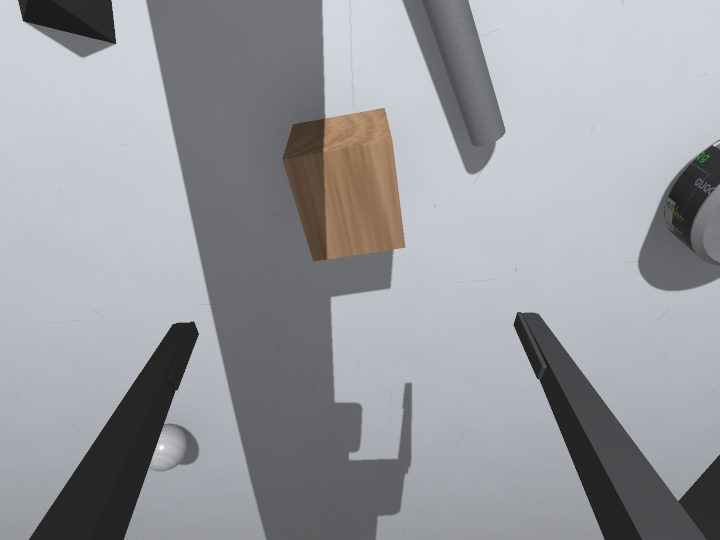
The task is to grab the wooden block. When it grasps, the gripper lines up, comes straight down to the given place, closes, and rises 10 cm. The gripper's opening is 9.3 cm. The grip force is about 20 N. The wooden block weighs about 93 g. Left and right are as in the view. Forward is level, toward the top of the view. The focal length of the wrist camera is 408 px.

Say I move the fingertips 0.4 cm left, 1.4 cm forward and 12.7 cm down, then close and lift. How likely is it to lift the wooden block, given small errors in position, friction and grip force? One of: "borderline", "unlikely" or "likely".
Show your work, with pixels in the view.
Open fingertips: (254, 126) and (434, 122)
Their height above the table: 2.0 cm
Way in: clear.
The fingers overlap it by 2.8 cm from their tips.
They only catch its edge, so the first finger pushes it aside.
Answer: unlikely

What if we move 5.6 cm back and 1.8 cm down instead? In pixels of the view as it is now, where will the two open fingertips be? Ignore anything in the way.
(243, 388) and (468, 381)

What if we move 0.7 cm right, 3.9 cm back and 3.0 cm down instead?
(259, 340) and (486, 333)

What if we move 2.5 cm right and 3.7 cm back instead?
(296, 400) and (561, 391)
